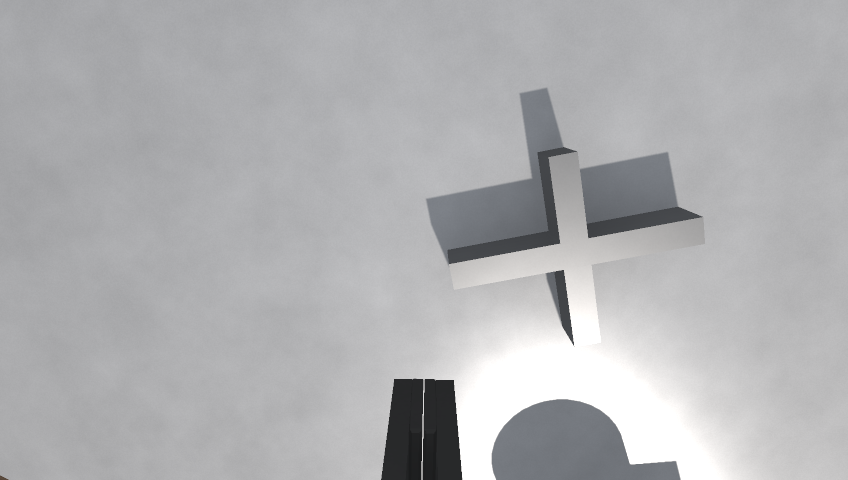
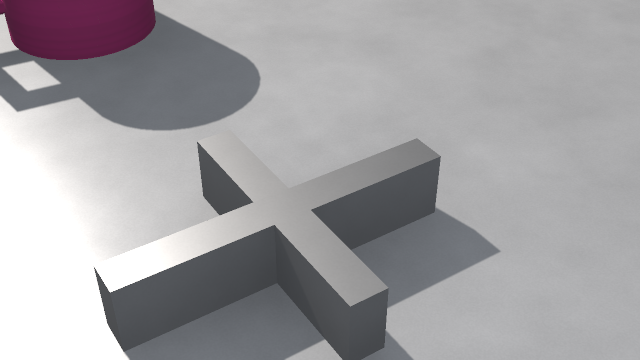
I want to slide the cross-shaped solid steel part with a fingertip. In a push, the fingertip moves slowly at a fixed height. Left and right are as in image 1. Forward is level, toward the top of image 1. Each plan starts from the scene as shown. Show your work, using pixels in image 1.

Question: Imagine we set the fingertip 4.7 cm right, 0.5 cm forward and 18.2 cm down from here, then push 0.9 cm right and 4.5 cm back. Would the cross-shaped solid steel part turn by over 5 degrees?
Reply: Center of mass: (569, 247)
Path: (515, 215) to (527, 295)
Looking along the push, its line passes 2.8 cm right of the center of mass.
Pushing on the right turns it counterclockwise.
Answer: Yes.

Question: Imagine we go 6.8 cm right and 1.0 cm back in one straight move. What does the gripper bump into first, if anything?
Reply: Path of the gripper's tip: (422, 431) to (764, 477)
Height above the table: 20.4 cm to 20.4 cm
Nothing is in the way.
Answer: Nothing
